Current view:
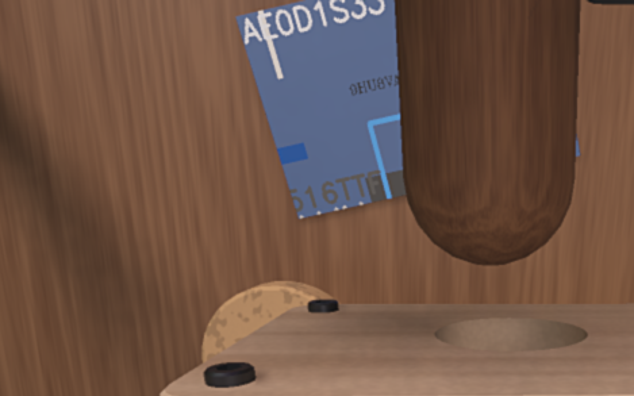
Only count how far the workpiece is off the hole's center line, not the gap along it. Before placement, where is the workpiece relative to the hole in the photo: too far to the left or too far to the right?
It's too far to the left.

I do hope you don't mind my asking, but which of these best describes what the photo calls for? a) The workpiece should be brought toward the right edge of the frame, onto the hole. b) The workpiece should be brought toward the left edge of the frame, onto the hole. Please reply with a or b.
a

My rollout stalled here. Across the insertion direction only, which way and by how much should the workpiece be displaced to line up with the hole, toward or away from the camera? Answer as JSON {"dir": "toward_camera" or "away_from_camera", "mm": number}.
{"dir": "away_from_camera", "mm": 5}

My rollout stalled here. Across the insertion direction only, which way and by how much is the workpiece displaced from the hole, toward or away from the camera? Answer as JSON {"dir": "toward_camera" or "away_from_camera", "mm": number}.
{"dir": "toward_camera", "mm": 5}
